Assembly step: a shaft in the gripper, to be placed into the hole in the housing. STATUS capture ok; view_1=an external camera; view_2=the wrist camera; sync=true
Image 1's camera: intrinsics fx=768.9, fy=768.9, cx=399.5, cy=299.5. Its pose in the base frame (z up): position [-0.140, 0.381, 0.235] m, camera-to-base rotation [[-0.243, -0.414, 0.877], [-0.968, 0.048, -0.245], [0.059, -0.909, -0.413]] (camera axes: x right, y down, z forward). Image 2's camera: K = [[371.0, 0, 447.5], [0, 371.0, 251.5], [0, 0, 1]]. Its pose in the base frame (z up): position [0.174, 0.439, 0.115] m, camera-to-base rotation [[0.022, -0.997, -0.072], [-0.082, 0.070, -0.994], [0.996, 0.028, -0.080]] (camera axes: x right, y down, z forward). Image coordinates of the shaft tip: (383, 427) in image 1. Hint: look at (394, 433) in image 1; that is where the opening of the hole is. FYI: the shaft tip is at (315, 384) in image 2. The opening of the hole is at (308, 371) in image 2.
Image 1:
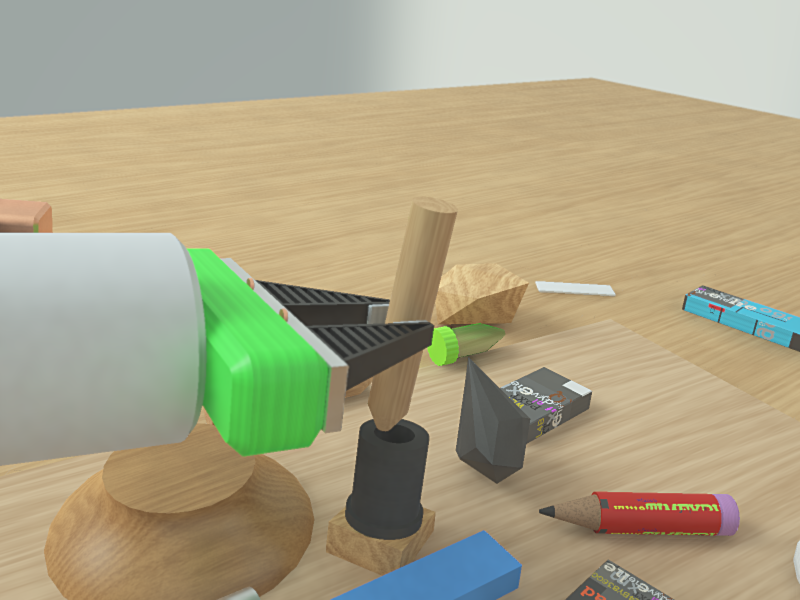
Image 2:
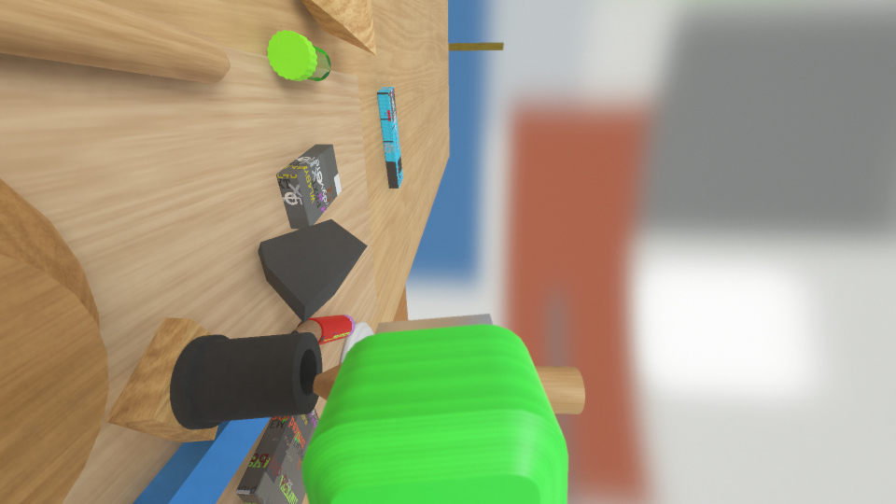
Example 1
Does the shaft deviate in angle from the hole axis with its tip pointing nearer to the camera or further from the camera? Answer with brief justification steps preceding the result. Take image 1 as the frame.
If it were straight, the shaft would be seen about 63° from end-on
It's seen about 57° from end-on
Its tail end leans 63 - 57 = 6° nearer to the camera, so its tip points further from the camera
Final answer: Further
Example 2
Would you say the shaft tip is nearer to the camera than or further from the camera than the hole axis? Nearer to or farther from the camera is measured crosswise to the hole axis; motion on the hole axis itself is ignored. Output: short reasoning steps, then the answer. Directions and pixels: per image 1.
Image 1: tip at (383, 427), hole at (394, 433)
Image 2: tip at (315, 384), hole at (308, 371)
Let g be the gap along the axis, d the offset away from image 1's camera, and s the offset to the right in image 1
s ≈ -4.9 mm
In image 1 it looks 1.9 mm out along the axis: 0.89 g + 0.45 d = 1.9
In image 2 it looks 4.4 mm across the axis (down is positive): -1.0 d - 0.05 s = 4.4
Solving: g = 4.2 mm, d = -4.2 mm
Final answer: Nearer
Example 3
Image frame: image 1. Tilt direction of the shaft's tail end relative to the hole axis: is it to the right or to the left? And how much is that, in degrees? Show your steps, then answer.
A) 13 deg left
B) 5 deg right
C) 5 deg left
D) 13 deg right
Tip at (383, 427)
50 mm back along its center line: (408, 318)
If it were straight, that would be at (397, 311)
The difference has a component of 11.4 px to the right
At about 2.59 px/mm, that's 11.4 / 2.59 = 4.4 mm
Its tail end leans asin(4.4 / 50) = 5° that way, so its tip points to the left
Final answer: B
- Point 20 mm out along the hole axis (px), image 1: (400, 389)
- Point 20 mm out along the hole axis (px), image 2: (361, 367)
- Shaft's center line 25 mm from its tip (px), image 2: (385, 385)
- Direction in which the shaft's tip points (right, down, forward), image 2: [-1.00, -0.05, -0.06]
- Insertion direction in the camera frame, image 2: [-1.00, 0.08, 0.00]
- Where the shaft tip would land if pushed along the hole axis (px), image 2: (303, 385)
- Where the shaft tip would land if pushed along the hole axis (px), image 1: (382, 436)
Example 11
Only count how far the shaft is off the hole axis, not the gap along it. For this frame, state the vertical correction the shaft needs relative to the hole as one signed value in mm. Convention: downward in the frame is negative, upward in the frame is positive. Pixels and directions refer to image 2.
+4.5 mm
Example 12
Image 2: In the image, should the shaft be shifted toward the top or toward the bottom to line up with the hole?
Toward the top
